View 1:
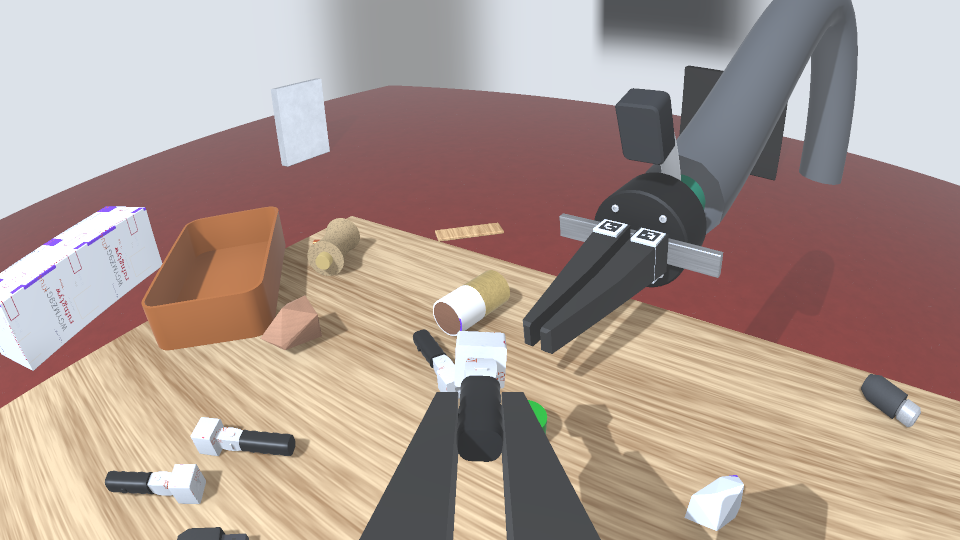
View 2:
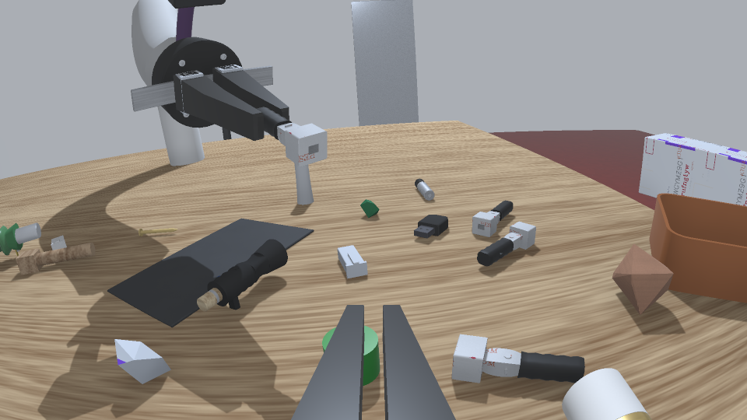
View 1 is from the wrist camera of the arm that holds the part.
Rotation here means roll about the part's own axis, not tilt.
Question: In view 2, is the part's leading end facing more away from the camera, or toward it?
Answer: toward

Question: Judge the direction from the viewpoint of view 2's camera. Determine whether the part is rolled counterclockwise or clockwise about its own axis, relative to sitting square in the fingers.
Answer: counterclockwise

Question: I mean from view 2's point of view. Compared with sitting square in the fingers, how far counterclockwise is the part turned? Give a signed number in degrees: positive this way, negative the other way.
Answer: 3
